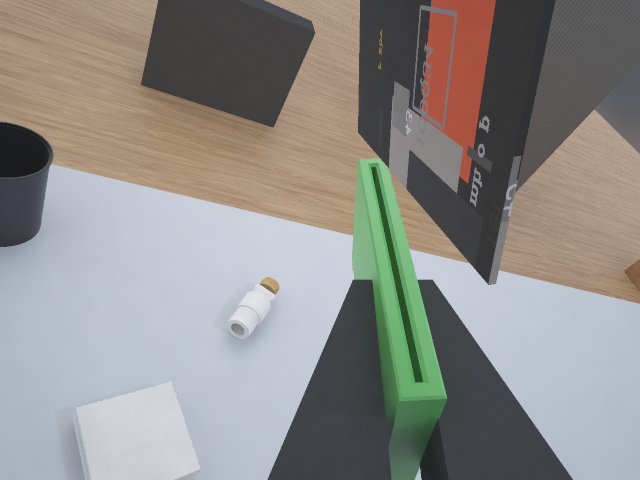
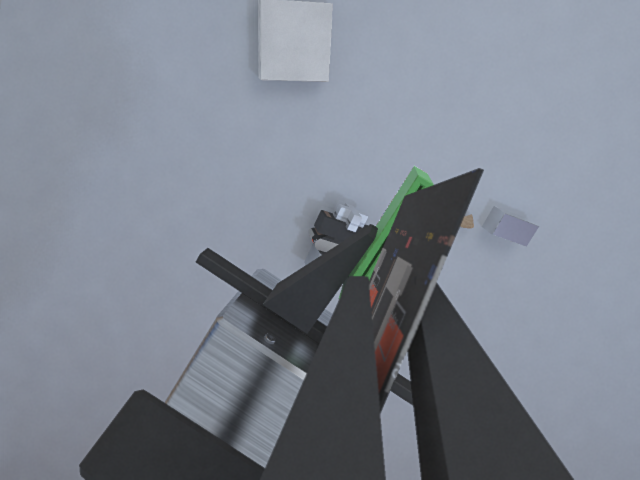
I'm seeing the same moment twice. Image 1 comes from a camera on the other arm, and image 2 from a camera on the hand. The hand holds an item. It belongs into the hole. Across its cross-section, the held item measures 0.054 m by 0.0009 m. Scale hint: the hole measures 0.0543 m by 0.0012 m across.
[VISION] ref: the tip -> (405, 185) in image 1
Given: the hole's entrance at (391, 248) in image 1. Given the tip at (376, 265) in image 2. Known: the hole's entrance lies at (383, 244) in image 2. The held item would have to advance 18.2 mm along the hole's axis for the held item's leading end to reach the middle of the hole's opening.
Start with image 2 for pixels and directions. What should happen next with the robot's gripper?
Tilt the item's back end 6° left and 13° farther from the camera, pivoting on its tip. Twist it 9° clockwise, as seen from its back end. Shift the item 2 mm right and 3 mm closer to the camera. Then push it straight in.
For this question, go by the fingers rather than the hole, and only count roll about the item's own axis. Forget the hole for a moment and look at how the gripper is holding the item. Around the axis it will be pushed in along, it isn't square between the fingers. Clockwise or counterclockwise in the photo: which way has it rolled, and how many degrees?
clockwise, 22 degrees
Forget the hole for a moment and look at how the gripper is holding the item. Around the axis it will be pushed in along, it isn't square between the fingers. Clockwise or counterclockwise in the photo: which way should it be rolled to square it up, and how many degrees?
counterclockwise, 22 degrees
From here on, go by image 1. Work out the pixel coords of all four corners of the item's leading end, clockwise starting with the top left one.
(359, 135), (363, 135), (489, 277), (481, 278)
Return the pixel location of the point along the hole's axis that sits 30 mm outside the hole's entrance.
(412, 105)
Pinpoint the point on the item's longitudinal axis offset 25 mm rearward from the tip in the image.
(418, 7)
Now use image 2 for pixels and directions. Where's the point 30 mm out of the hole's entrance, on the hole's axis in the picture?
(381, 268)
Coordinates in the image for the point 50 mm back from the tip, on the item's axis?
(393, 285)
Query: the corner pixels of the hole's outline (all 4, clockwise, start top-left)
(418, 187), (421, 189), (351, 296), (349, 295)
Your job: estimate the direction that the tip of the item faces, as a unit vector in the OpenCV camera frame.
[0.03, -0.04, 1.00]
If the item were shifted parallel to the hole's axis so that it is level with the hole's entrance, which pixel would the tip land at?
(378, 251)
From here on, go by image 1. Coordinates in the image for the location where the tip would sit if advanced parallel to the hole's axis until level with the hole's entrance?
(393, 262)
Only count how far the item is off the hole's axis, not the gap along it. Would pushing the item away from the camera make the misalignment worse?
No
